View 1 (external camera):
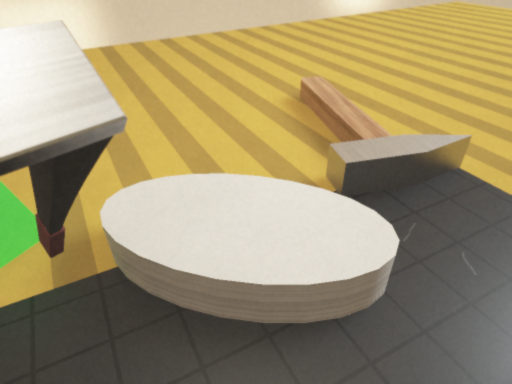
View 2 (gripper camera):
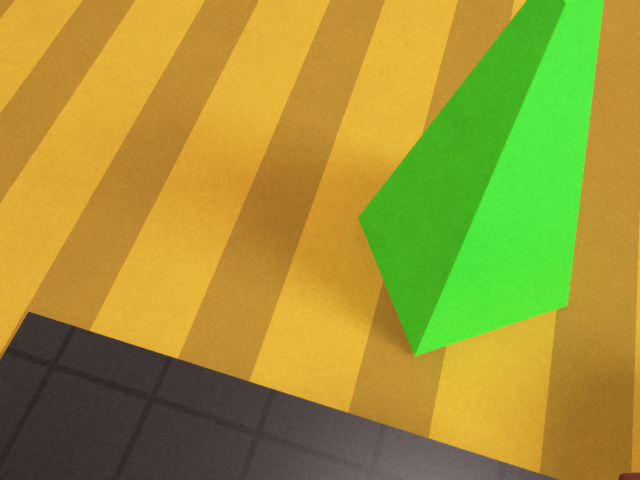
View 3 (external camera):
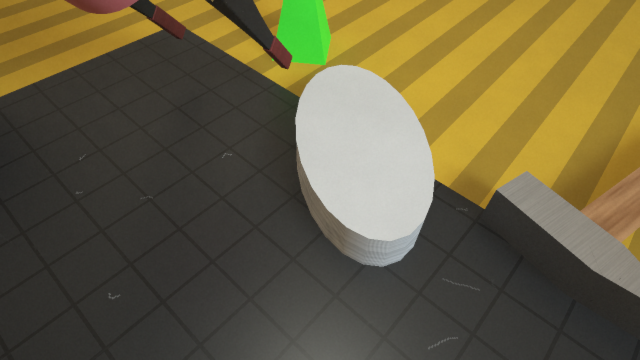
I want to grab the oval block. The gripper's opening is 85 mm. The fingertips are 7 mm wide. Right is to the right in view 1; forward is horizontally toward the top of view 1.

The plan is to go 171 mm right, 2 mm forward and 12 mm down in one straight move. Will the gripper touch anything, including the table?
Yes.
